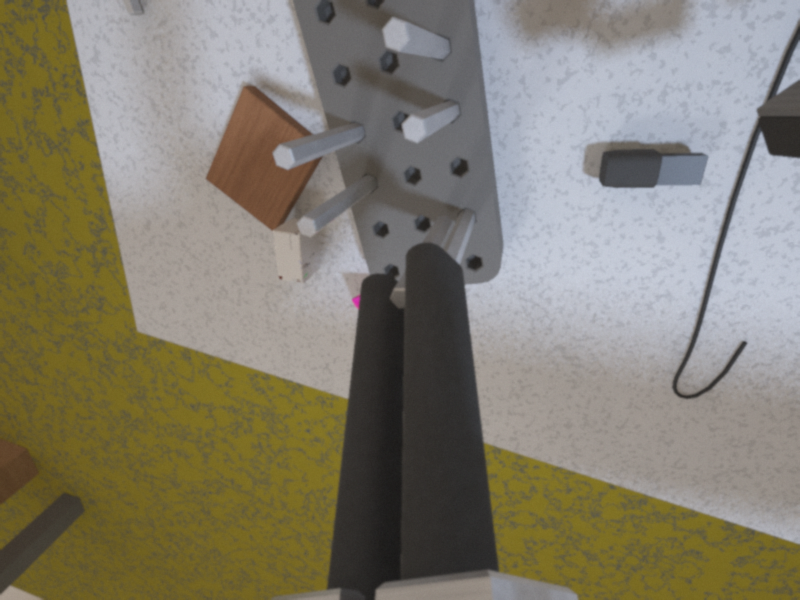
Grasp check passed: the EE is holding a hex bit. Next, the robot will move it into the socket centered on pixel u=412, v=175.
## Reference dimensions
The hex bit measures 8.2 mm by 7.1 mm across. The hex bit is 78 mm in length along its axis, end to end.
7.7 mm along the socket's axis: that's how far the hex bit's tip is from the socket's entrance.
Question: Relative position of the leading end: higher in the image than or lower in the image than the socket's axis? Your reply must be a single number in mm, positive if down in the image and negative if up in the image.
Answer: +19.5
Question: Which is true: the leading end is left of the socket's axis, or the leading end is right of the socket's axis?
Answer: right
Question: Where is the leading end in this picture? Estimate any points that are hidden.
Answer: (443, 222)
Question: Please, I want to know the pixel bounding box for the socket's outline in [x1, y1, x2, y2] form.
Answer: [404, 166, 420, 184]
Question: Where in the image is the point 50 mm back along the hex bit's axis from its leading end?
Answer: (420, 264)
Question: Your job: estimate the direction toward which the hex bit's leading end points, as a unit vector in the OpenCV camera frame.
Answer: [0.24, -0.47, 0.85]
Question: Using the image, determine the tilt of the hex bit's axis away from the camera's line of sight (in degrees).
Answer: 20 degrees
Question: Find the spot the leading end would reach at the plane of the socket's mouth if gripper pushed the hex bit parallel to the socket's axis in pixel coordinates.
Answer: (446, 217)
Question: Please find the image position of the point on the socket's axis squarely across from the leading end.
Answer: (408, 179)
